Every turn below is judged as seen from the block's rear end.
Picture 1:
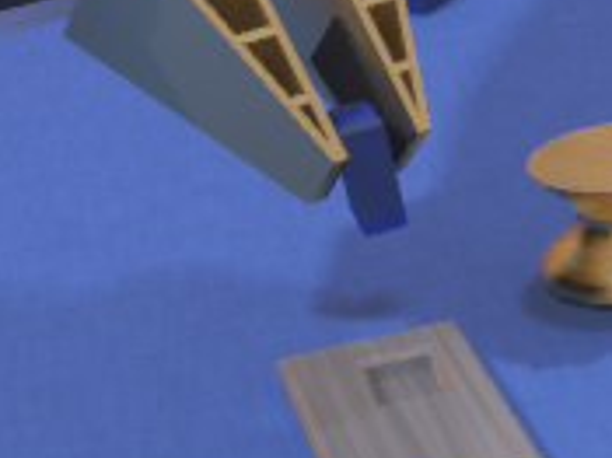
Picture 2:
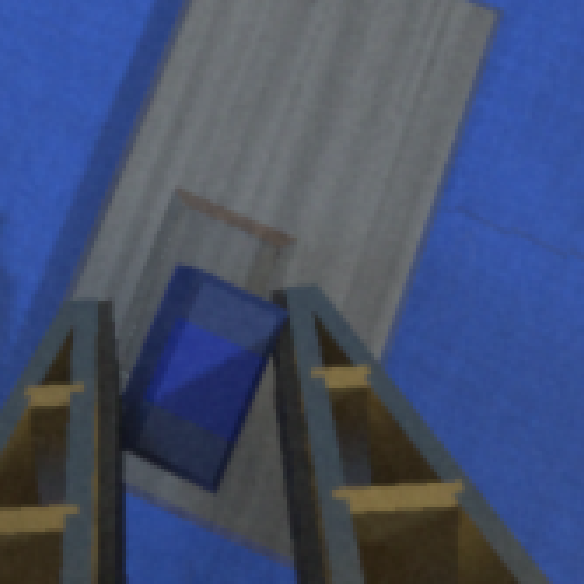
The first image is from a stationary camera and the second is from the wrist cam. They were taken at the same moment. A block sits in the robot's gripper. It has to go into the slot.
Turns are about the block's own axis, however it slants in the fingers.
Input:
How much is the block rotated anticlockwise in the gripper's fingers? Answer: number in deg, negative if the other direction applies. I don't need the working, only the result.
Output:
-28
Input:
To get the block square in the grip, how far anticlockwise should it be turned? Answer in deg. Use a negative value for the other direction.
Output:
28
